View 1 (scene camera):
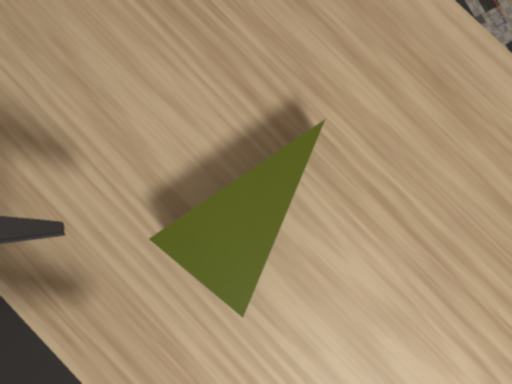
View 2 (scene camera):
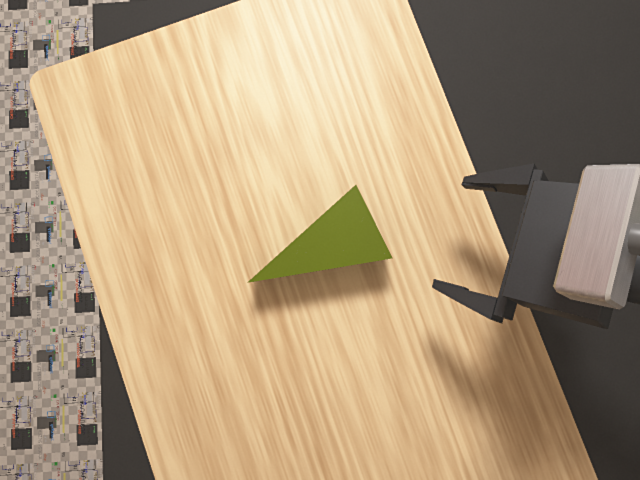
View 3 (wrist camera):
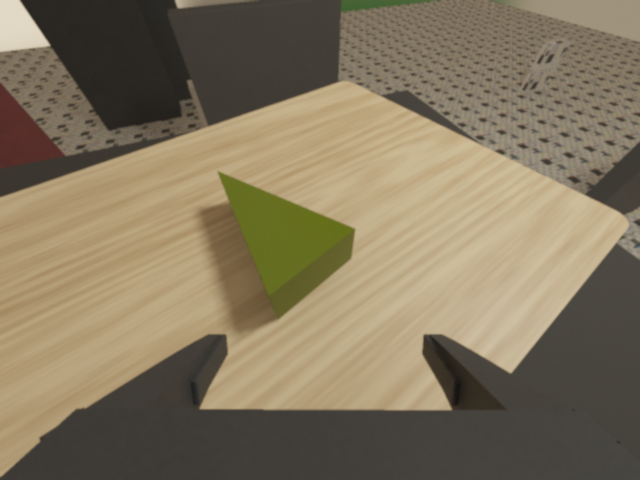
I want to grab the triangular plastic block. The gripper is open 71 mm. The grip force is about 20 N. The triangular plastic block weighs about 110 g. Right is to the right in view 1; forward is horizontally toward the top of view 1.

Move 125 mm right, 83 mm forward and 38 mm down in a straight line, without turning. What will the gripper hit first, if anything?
The triangular plastic block
